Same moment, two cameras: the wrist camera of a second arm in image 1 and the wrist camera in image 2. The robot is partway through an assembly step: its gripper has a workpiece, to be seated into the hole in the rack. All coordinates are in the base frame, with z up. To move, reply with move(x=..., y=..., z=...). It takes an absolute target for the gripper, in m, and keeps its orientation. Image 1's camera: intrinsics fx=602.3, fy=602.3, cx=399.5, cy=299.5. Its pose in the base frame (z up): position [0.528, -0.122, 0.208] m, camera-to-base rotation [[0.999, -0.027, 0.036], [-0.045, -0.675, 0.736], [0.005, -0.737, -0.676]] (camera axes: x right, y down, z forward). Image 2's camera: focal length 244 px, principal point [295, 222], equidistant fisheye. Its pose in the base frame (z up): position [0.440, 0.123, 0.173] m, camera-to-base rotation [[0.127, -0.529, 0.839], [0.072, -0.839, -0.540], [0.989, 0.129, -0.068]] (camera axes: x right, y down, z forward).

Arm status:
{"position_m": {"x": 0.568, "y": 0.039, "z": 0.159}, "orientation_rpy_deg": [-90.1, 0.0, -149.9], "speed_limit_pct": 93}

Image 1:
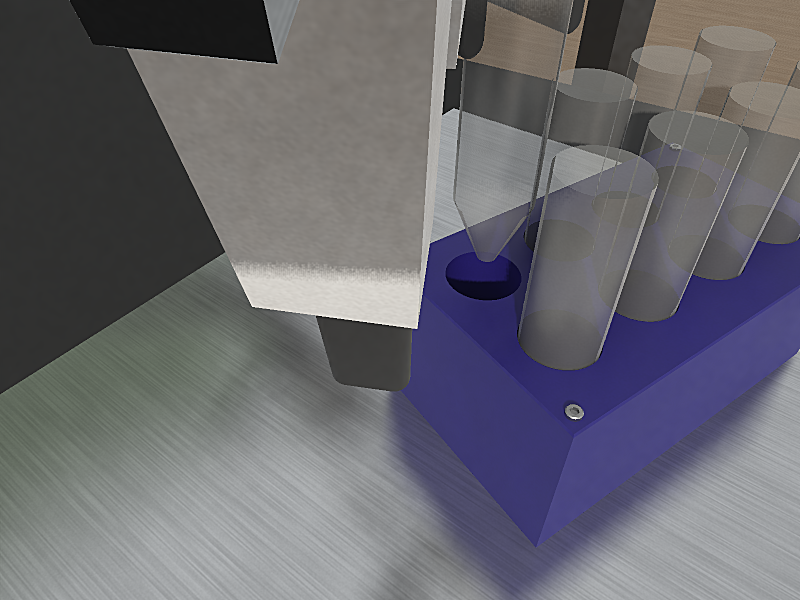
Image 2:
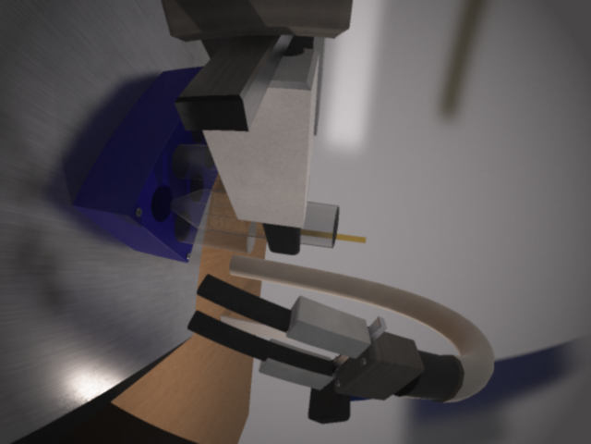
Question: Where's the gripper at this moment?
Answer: {"x": 0.568, "y": 0.039, "z": 0.159}
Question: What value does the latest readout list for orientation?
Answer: [-90.1, 0.0, -149.9]
